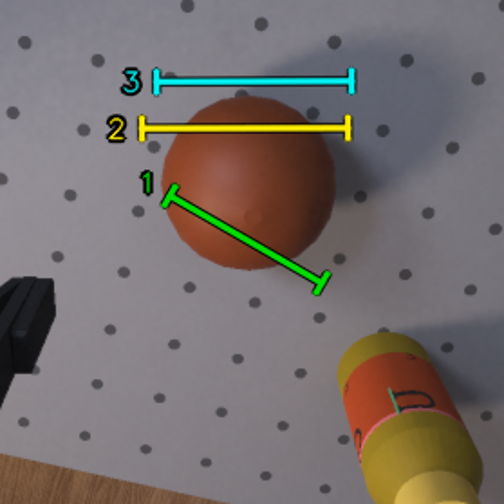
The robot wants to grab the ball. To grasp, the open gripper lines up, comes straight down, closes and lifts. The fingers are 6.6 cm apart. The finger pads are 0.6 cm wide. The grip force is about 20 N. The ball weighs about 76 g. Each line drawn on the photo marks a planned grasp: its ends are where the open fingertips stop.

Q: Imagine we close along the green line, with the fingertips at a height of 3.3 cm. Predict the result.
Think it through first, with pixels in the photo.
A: Open fingertips: (169, 195) and (321, 283)
Way in: a finger hits the ball at (171, 202).
Answer: A finger hits the ball on the way in.
